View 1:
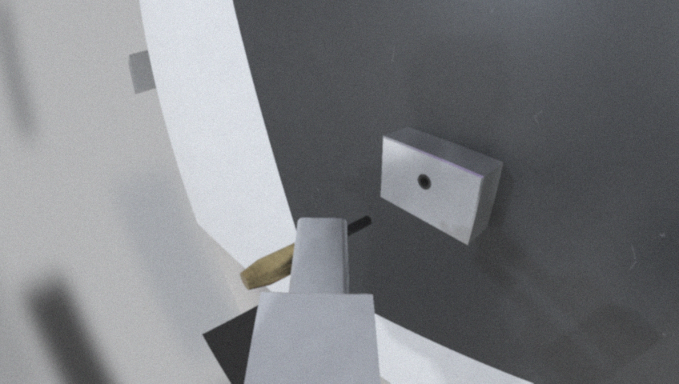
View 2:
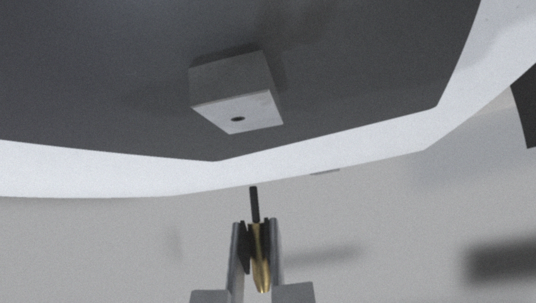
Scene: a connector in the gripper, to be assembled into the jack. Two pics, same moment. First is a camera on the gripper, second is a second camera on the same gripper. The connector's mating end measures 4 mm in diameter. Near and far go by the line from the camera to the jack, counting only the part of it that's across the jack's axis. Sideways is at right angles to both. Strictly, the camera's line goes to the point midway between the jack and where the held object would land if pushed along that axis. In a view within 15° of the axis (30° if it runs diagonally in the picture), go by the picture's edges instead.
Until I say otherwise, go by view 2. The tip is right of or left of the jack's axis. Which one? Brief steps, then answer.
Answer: Tip at (252, 186), jack at (237, 119)
Gap along the axis ≈ 35.1 mm
Pushed straight in, it lands at (243, 117)
Its miss has a component of 6.1 px right
Scale that way ≈ 1.94 px/mm
Offset = 6.1 / 1.94 = 3.1 mm
Final answer: right
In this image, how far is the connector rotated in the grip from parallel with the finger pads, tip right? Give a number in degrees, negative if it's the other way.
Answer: +2
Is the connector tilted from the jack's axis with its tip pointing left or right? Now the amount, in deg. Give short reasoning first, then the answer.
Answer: Tip at (252, 186)
50 mm back along its center line: (262, 284)
If it were straight, that would be at (266, 283)
The difference has a component of 3.9 px left
At about 2.02 px/mm, that's 3.9 / 2.02 = 1.9 mm
Its back end leans asin(1.9 / 50) = 2° that way, so its tip points right
Final answer: 2° right
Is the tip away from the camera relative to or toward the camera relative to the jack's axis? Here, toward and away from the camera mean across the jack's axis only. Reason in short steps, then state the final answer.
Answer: View 2: tip at (252, 186), jack at (237, 119)
View 1: tip at (369, 219), jack at (424, 181)
Let g be the gap along the axis, d the offset away from view 2's camera, and s the offset to the right in view 2
s ≈ 3.1 mm
In view 2 it looks 33.1 mm out along the axis: 0.95 g + 0.31 d = 33.1
In view 1 it looks 2.4 mm across the axis (down is positive): -0.85 d + 0.52 s = 2.4
Solving: g = 35.1 mm, d = -0.9 mm
Final answer: toward
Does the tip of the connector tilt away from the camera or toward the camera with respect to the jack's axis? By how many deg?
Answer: 1° toward
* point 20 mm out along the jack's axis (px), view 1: (395, 198)
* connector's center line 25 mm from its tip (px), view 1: (317, 246)
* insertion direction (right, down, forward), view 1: [0.78, -0.35, 0.52]
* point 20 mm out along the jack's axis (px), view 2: (242, 156)
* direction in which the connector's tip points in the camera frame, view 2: [-0.10, -0.98, 0.18]
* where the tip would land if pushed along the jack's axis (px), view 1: (423, 188)
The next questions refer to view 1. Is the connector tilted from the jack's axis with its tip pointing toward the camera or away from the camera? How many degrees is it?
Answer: 2° away
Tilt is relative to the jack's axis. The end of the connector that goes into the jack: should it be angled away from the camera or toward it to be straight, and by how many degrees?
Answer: Toward the camera, 2°
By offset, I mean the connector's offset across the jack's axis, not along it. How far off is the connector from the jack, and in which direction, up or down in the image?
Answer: 2.3 mm down
